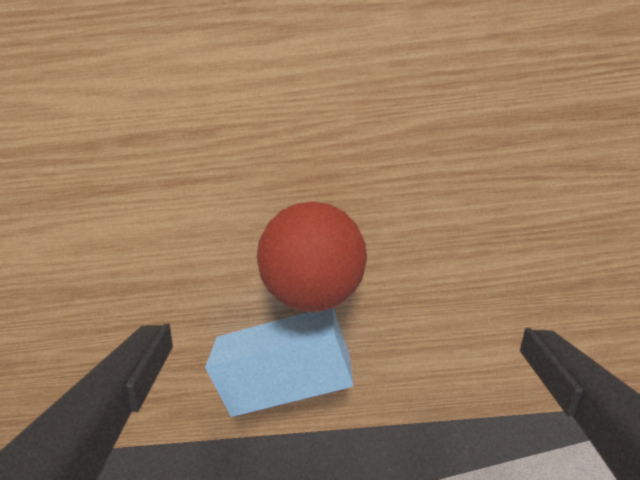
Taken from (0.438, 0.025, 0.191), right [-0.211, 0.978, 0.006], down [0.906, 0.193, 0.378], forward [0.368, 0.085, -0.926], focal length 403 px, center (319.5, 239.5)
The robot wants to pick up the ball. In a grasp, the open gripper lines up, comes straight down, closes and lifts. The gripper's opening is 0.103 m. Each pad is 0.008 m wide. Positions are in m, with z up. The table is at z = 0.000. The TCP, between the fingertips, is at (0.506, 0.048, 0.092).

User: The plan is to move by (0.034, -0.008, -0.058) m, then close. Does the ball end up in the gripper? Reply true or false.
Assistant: false

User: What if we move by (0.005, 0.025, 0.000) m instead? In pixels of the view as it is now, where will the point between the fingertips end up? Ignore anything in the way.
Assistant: (422, 364)

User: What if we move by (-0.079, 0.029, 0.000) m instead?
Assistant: (552, 74)

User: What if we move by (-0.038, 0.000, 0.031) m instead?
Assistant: (406, 271)

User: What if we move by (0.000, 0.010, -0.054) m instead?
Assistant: (360, 263)
